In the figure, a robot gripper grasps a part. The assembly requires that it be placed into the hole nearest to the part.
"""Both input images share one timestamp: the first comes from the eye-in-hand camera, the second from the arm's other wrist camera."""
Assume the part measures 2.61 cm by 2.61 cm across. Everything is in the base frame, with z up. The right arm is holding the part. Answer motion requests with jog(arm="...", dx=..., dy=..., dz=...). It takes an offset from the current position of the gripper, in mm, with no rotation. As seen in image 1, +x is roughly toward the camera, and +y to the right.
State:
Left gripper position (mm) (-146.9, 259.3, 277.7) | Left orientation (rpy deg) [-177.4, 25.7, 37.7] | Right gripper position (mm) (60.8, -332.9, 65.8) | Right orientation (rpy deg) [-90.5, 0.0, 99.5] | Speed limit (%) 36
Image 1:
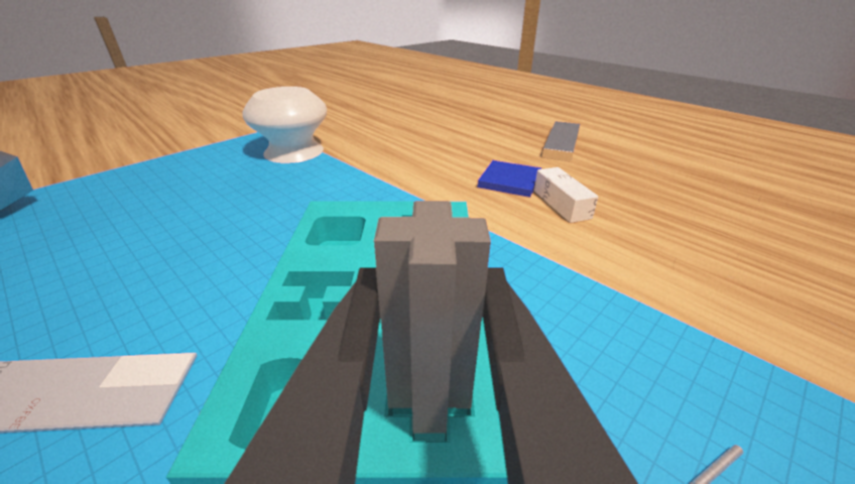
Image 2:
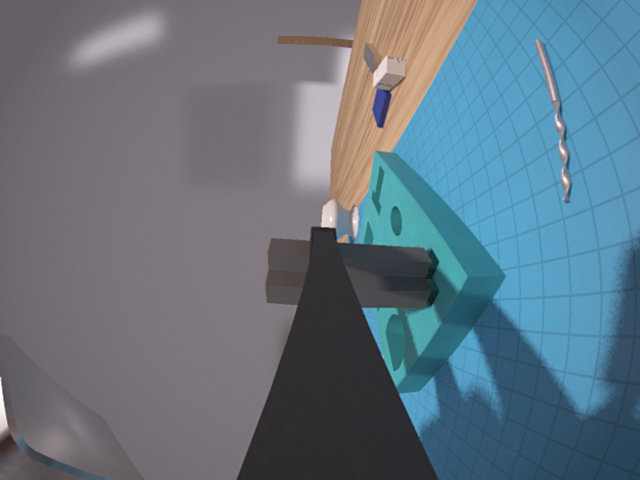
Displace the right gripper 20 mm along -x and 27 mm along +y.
jog(arm="right", dx=-20.0, dy=27.0, dz=0.0)
